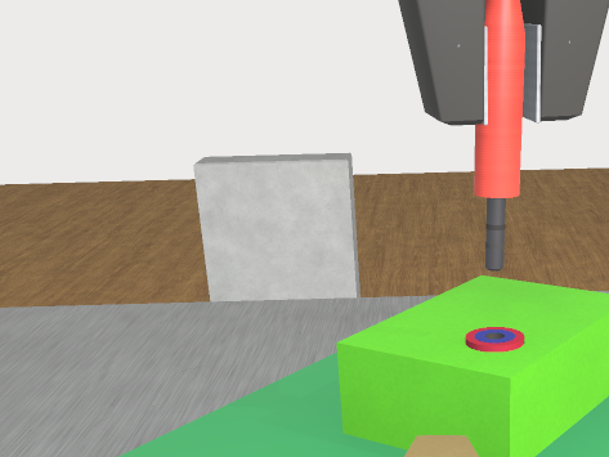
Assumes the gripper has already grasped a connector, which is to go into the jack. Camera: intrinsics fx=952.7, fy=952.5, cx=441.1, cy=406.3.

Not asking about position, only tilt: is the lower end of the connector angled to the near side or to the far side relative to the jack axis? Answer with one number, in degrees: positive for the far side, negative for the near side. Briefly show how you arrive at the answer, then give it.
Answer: If it were straight, the connector would be seen about 75° from end-on
It's seen about 76° from end-on
Its top leans 76 - 75 = 1° to the far side, so its lower end points to the near side
Answer: -1
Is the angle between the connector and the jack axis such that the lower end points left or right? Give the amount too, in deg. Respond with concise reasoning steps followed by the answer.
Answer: Lower end at (494, 269)
30 mm back along its center line: (499, 102)
If it were straight, that would be at (493, 102)
The difference has a component of 5.7 px right
At about 5.72 px/mm, that's 5.7 / 5.72 = 1.0 mm
Its top leans asin(1.0 / 30) = 2° that way, so its lower end points left
Answer: 2 degrees left
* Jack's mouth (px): (494, 336)
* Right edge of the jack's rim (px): (504, 336)
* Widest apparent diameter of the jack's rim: 20 px
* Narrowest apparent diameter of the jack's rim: 6 px
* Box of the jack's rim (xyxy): [485, 332, 504, 339]
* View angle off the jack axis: 71 degrees
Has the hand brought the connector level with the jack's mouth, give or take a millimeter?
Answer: No
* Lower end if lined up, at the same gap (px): (494, 270)
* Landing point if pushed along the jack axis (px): (494, 335)
